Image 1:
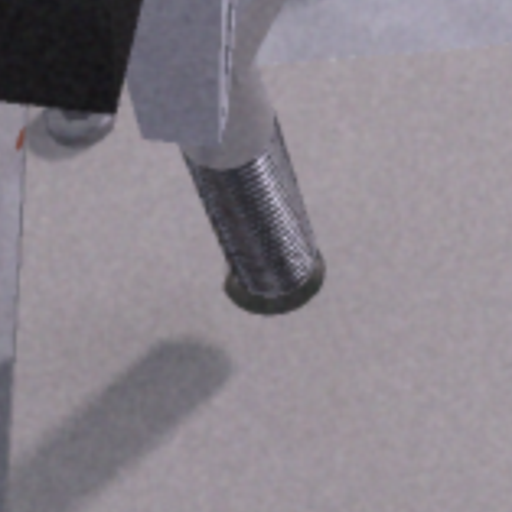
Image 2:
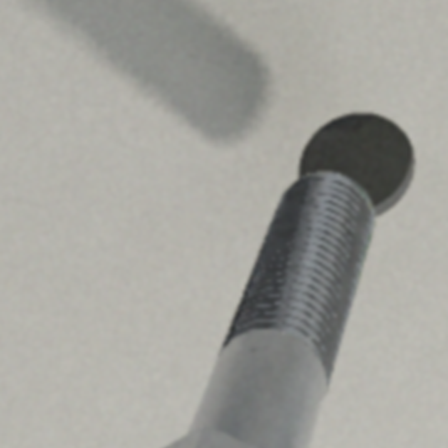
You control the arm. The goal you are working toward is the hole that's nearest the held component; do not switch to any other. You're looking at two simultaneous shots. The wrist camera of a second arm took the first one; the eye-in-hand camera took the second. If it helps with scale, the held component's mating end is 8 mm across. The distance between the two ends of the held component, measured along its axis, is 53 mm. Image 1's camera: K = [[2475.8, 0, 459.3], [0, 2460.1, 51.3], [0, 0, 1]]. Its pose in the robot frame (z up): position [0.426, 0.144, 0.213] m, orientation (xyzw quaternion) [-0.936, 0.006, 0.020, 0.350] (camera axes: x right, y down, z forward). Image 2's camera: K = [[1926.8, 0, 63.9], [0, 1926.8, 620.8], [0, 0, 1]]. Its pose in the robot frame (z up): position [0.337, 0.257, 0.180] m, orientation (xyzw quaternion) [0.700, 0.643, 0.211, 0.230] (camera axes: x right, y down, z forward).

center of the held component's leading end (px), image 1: (273, 256)
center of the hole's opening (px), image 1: (273, 272)
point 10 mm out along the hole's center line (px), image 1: (261, 205)
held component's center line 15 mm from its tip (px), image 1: (248, 187)
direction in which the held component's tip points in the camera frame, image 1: [0.07, 0.45, 0.89]
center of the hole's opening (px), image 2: (356, 168)
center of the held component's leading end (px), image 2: (326, 217)
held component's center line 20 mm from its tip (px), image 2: (286, 332)
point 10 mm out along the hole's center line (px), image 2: (372, 220)
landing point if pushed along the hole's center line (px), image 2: (316, 181)
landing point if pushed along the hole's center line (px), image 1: (280, 301)
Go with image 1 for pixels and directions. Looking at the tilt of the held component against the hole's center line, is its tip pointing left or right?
right
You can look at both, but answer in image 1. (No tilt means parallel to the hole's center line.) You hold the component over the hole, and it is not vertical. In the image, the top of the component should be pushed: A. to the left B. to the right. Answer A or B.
B
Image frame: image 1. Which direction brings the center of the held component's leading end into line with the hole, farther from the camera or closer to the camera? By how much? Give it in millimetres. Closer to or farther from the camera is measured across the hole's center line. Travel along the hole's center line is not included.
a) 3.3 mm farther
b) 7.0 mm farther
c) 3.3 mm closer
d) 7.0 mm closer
a
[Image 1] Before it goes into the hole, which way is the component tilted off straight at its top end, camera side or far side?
Camera side
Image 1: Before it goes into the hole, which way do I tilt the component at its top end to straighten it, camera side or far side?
Far side
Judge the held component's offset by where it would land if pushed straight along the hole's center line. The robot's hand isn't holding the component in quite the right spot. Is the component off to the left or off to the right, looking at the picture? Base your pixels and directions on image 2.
It's off to the left.
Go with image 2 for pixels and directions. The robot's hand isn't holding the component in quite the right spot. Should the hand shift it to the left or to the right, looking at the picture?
It should shift it to the right.
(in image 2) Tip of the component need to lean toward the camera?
Yes
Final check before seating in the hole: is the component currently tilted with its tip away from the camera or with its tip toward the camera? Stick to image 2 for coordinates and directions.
It is tilted with its tip 5.1° away from the camera.
